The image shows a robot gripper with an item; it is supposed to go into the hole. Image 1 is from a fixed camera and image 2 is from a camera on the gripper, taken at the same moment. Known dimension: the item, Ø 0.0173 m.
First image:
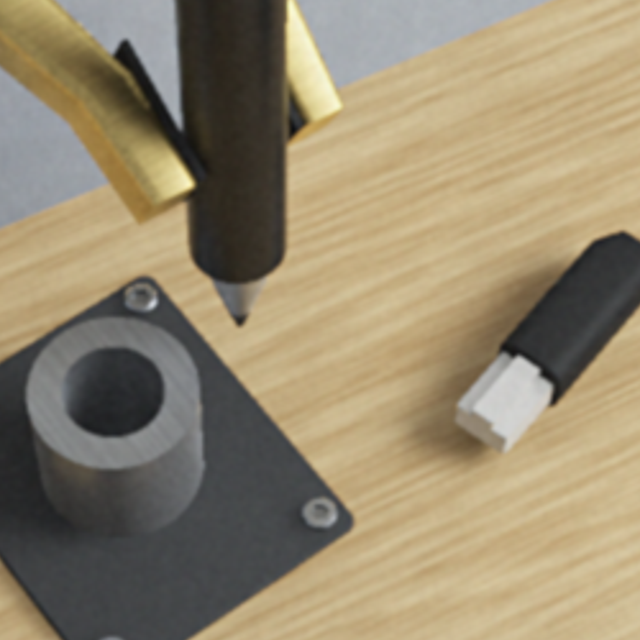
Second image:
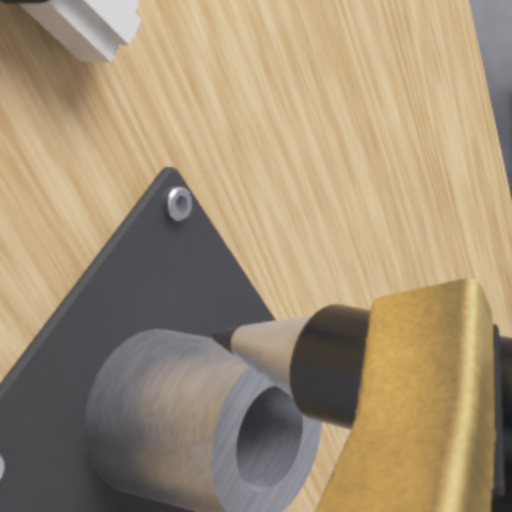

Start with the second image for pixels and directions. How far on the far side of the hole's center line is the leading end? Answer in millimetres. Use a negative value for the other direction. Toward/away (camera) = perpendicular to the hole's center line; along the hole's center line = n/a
-22

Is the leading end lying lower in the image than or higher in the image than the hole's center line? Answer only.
Higher

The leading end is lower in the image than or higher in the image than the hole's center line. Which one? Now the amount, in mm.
15 mm higher

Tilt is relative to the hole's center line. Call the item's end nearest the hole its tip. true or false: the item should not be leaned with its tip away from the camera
true

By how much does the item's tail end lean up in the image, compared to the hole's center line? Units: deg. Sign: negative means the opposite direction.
-3

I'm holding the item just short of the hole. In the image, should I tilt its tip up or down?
Down
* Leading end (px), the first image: (239, 323)
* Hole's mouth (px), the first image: (113, 391)
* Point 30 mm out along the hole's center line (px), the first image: (102, 303)
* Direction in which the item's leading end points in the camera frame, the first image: [0.00, 0.50, 0.87]
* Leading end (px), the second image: (216, 335)
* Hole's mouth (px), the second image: (271, 438)
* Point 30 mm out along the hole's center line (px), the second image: (420, 471)
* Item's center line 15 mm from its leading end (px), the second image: (288, 352)
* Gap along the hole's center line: 1 mm
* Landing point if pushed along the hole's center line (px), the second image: (210, 334)
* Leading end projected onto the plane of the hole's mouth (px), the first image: (239, 327)

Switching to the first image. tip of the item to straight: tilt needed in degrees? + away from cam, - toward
+5°

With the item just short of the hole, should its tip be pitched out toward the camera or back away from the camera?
Back away from the camera
